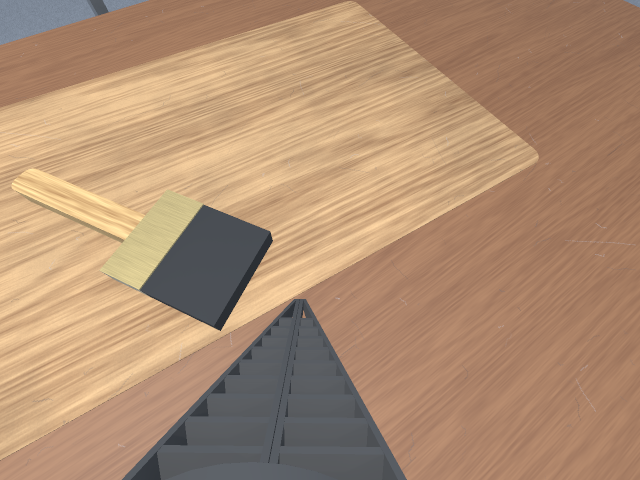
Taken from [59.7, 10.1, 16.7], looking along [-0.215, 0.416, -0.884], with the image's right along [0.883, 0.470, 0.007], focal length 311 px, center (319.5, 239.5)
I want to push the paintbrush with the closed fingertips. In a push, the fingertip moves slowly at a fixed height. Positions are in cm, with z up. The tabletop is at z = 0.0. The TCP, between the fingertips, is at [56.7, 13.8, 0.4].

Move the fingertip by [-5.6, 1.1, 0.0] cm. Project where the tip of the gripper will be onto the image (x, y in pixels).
[226, 242]

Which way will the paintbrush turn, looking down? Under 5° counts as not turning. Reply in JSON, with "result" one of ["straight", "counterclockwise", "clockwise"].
{"result": "counterclockwise"}

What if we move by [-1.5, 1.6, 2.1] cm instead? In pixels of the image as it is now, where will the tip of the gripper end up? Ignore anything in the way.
[287, 250]

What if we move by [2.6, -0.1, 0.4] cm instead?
[342, 326]
